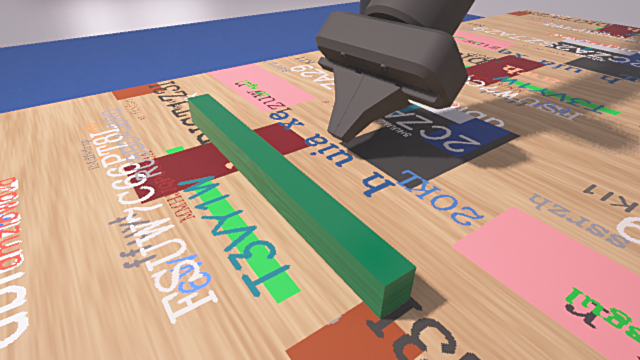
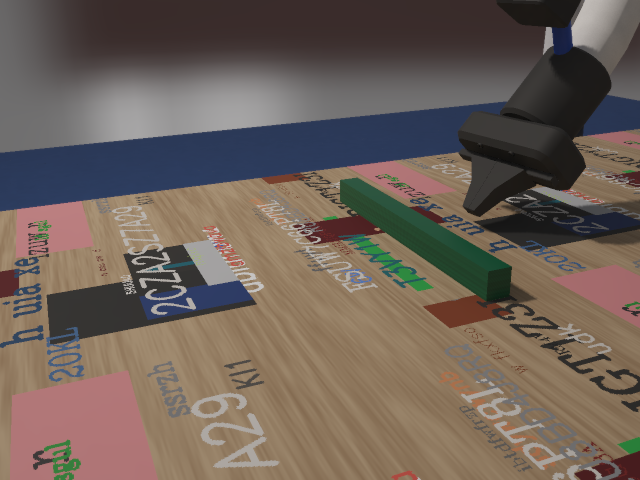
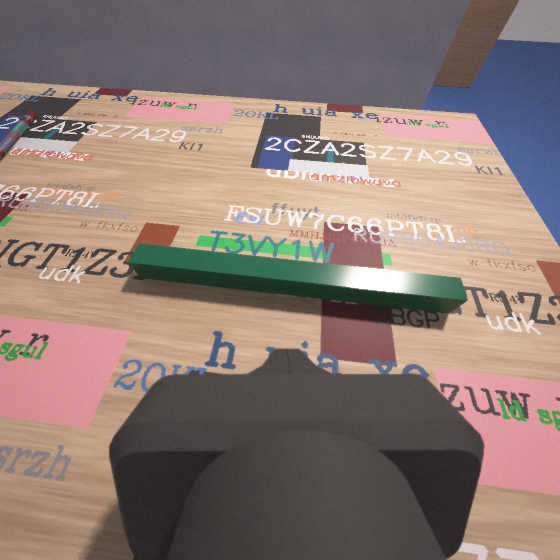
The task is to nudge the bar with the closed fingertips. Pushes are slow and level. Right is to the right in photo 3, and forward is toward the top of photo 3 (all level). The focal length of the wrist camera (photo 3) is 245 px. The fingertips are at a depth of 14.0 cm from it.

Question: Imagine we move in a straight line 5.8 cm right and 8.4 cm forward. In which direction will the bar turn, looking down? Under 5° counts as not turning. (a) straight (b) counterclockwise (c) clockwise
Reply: b

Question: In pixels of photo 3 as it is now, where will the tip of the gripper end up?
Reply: [362, 243]

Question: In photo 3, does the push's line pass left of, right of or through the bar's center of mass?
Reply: Right of it
